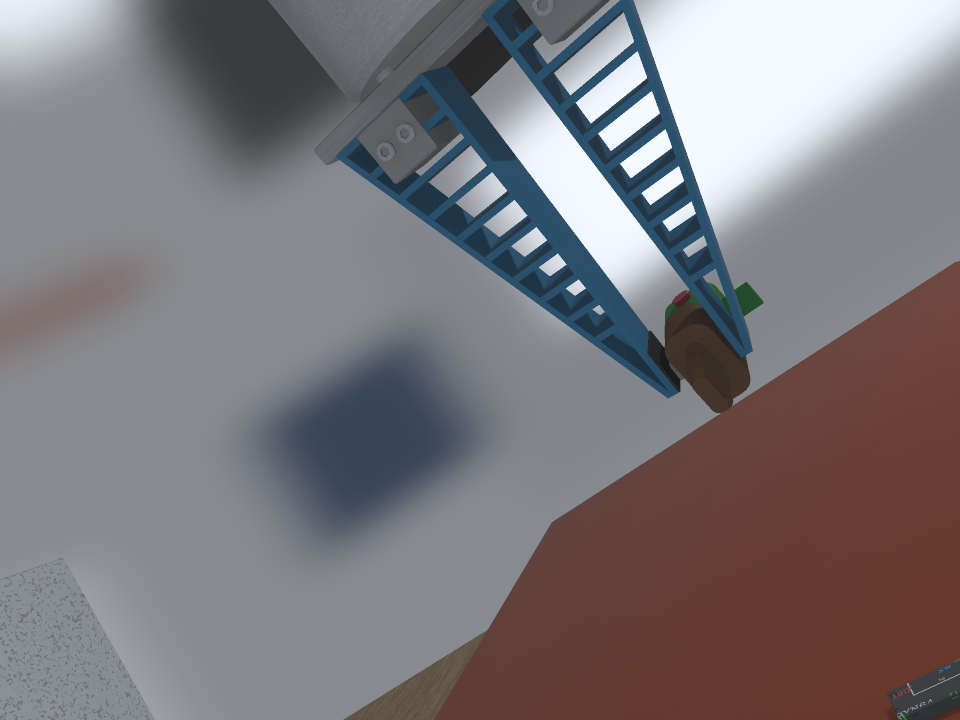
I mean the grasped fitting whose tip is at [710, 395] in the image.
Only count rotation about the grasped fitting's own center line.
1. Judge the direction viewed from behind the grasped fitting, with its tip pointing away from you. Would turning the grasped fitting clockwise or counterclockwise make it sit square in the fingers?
counterclockwise
